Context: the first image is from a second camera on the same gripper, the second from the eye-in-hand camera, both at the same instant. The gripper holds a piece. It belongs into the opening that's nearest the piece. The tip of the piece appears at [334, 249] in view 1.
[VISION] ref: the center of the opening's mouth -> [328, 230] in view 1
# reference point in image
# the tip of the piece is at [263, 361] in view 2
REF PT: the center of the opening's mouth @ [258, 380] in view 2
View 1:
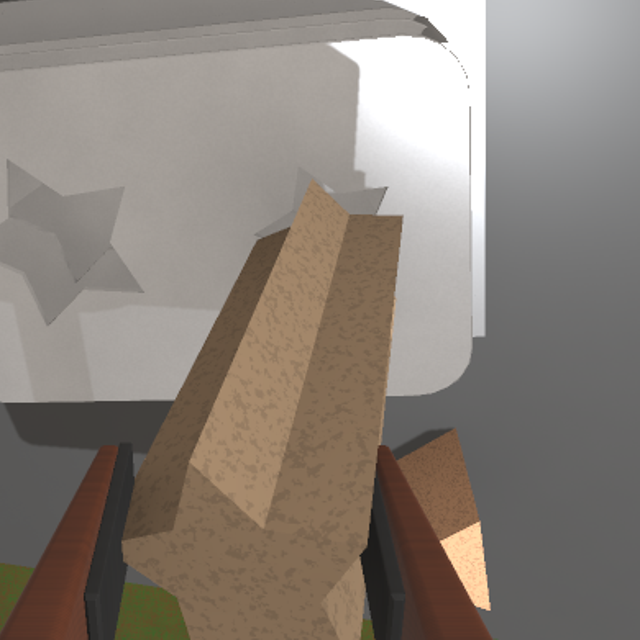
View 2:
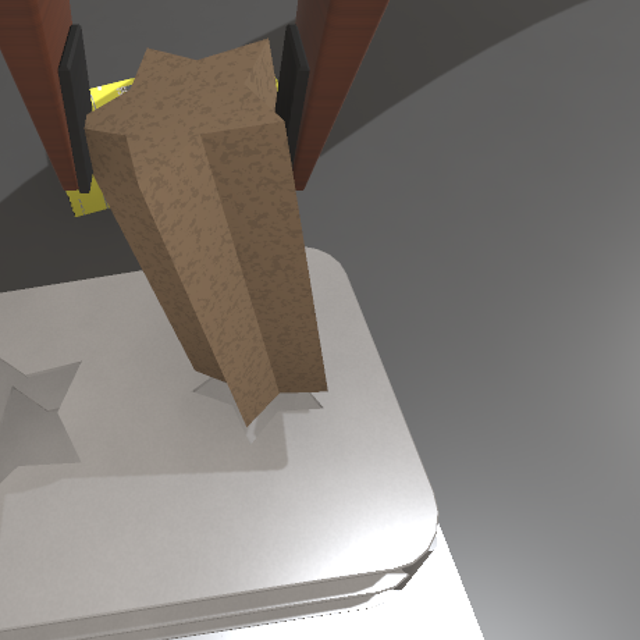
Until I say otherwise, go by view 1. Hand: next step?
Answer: Swing the piece's tail end 9 deg right, pivoting on its tip. Roll it 6 deg counterclockwise, as seen from its tail end. Move the piece 1.3 mm left. Then push it straight in.
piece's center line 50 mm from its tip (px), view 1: [293, 390]
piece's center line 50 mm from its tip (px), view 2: [225, 243]
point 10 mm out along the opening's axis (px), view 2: [258, 362]
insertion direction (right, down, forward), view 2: [0.11, 0.65, 0.75]
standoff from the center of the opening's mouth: 10.2 mm
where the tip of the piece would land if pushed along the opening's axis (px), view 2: [263, 379]
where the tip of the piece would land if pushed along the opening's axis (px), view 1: [333, 230]
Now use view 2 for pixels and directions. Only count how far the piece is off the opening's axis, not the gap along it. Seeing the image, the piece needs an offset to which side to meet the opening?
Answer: The left
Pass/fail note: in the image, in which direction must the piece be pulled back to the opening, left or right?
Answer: Left
